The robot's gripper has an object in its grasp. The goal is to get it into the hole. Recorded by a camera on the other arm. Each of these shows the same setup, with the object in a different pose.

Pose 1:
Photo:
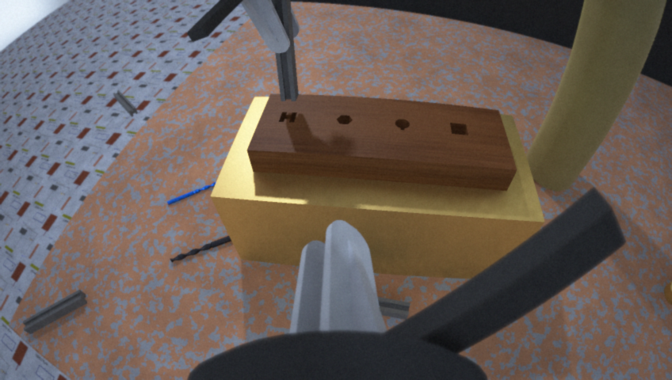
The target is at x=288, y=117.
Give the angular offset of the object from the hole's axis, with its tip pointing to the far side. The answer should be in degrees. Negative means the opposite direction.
-10

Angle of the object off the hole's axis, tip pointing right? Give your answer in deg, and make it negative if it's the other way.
-1

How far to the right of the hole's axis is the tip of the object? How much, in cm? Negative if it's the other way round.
0.31

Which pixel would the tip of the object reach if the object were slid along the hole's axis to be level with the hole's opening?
x=291, y=109

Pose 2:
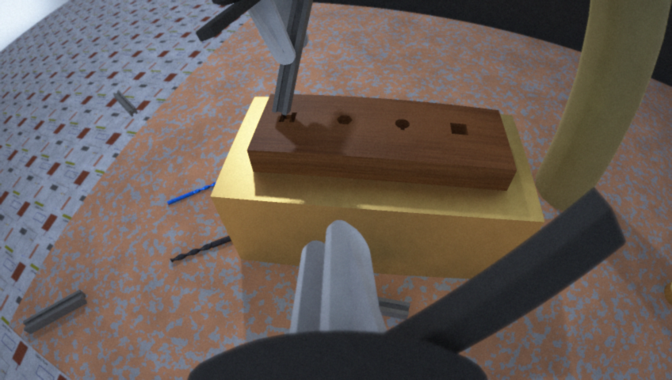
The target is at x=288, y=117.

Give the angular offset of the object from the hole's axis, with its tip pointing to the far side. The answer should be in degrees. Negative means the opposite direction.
-18

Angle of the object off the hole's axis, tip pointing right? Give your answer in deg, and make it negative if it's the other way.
-18

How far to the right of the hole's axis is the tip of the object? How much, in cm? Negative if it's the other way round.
-0.39

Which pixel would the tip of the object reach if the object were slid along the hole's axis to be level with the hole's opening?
x=282, y=117

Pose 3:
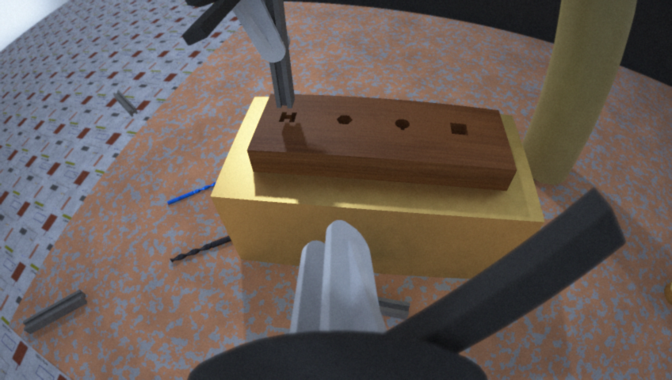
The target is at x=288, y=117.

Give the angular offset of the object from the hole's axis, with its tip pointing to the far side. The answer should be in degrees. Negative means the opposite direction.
0

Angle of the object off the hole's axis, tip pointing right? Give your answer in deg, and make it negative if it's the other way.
0

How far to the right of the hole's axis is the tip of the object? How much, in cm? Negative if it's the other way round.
0.00

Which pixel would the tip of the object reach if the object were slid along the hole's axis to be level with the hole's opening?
x=288, y=117

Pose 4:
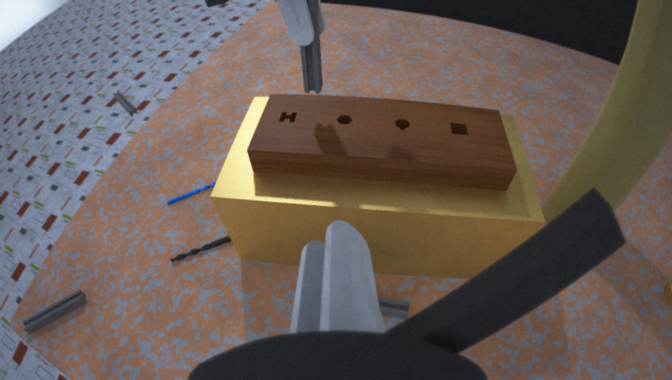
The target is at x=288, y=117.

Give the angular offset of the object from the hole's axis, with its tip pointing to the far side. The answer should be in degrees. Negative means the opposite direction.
0

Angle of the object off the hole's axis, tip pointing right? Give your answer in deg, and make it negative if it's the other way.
0

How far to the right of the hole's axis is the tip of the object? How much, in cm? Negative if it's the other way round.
1.90

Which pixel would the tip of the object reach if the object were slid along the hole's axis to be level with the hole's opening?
x=315, y=111

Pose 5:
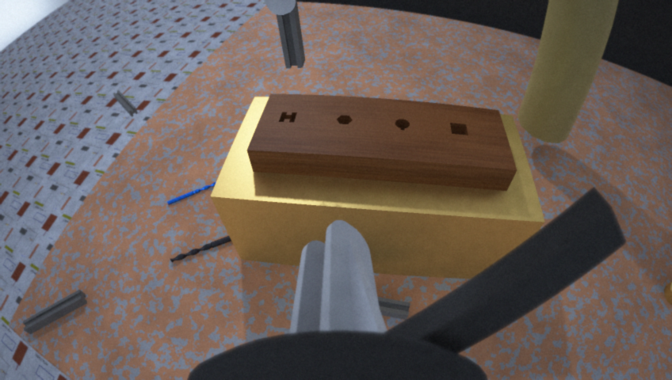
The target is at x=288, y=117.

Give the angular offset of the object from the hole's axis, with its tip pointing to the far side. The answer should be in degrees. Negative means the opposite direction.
-1

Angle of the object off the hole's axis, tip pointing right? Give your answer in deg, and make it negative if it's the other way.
3

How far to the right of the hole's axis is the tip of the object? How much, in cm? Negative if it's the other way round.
0.92

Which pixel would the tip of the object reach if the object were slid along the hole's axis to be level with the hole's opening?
x=301, y=116
